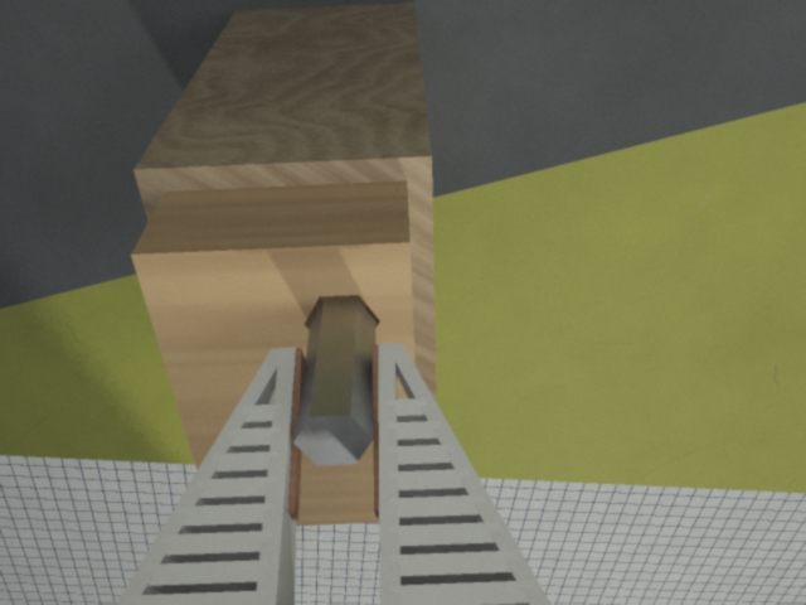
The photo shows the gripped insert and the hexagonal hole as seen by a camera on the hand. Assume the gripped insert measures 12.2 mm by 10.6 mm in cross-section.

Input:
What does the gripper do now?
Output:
It's lined up and straight, so slide it straight in.
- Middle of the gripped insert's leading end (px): (343,323)
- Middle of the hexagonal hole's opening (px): (342,322)
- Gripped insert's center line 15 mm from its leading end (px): (338,378)
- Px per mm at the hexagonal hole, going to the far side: 4.3
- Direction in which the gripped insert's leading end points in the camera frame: [-0.02, -0.59, 0.81]

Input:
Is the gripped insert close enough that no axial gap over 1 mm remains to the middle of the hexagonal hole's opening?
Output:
Yes
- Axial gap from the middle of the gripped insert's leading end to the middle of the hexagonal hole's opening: 0.2 mm
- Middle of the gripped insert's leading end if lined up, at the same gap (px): (342,323)
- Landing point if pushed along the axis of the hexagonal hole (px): (343,322)
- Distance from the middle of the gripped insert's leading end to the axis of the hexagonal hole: 0.2 mm
